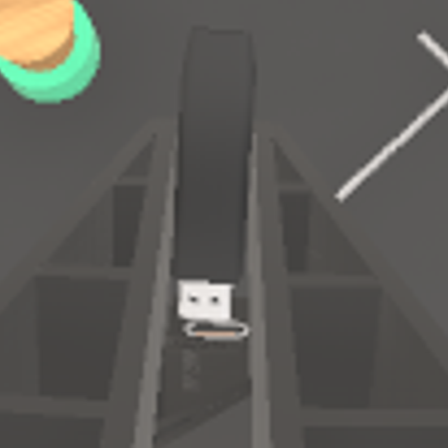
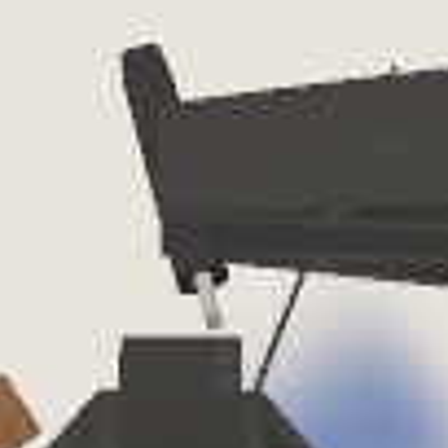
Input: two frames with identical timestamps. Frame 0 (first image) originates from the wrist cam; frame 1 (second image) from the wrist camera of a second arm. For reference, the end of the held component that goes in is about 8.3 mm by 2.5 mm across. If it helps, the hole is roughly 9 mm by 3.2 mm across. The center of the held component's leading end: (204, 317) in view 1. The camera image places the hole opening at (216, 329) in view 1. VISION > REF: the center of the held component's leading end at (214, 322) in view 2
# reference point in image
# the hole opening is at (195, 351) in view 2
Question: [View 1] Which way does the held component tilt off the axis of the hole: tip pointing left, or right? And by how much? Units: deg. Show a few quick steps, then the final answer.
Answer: Tip at (204, 317)
30 mm back along its center line: (215, 138)
If it were straight, that would be at (210, 151)
The difference has a component of 4.4 px right
At about 6.43 px/mm, that's 4.4 / 6.43 = 0.7 mm
Its tail end leans asin(0.7 / 30) = 1° that way, so its tip points left
Answer: 1 degree left
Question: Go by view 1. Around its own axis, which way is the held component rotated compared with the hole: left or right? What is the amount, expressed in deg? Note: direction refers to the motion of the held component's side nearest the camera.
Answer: 5 degrees left
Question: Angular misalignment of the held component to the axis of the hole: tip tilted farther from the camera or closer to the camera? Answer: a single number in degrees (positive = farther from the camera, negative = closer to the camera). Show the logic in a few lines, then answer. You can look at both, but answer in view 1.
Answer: If it were straight, the held component would be seen about 58° from end-on
It's seen about 73° from end-on
Its tail end leans 73 - 58 = 15° farther from the camera, so its tip points closer to the camera
Answer: -15
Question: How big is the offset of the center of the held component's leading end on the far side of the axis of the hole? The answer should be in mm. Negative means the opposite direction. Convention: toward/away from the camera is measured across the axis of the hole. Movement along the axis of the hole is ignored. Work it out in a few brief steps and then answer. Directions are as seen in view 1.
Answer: View 1: tip at (204, 317), hole at (216, 329)
View 2: tip at (214, 322), hole at (195, 351)
Let g be the gap along the axis, d the offset away from view 1's camera, and s the offset to the right in view 1
s ≈ -2.1 mm
In view 1 it looks 1.9 mm out along the axis: 0.84 g + 0.54 d = 1.9
In view 2 it looks 2.8 mm across the axis (right is positive): -1.0 d - 0.01 s = 2.8
Solving: g = 4.0 mm, d = -2.8 mm
Answer: -2.8
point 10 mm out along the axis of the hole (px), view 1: (218, 278)
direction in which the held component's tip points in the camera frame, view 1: [-0.06, 1.00, 0.03]
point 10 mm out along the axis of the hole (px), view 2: (196, 288)
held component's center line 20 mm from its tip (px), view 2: (182, 204)
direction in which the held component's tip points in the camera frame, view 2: [0.25, 0.91, -0.34]
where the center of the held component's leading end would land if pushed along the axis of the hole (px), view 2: (214, 347)
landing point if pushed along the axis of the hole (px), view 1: (203, 337)
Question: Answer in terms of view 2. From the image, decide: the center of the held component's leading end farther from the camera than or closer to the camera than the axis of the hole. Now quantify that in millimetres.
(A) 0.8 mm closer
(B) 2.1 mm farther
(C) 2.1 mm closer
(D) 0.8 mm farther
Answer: C
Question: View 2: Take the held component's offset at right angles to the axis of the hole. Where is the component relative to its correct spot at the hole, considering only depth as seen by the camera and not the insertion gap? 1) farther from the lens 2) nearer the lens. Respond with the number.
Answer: 2
